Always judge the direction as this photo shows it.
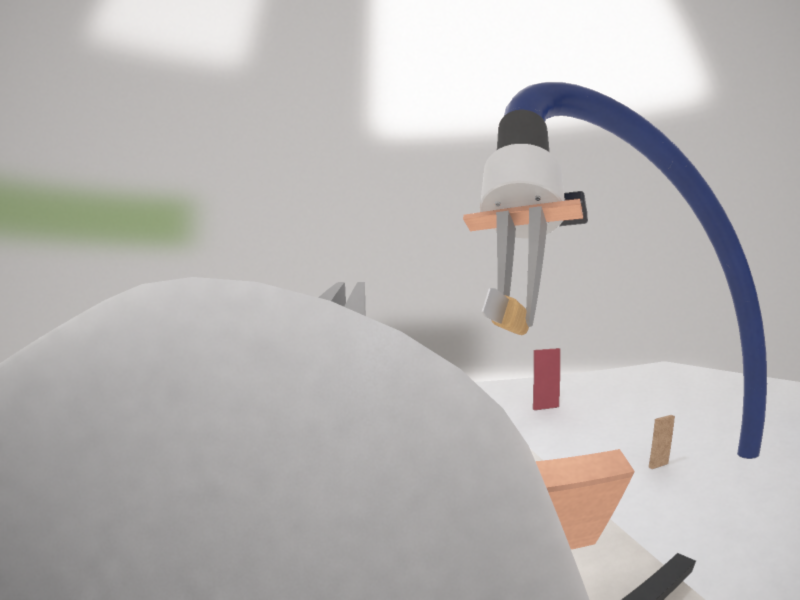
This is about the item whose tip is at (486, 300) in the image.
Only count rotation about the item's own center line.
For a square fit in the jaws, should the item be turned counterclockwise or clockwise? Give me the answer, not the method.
Counterclockwise
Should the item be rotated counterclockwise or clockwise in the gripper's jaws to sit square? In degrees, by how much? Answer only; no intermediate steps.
18° counterclockwise
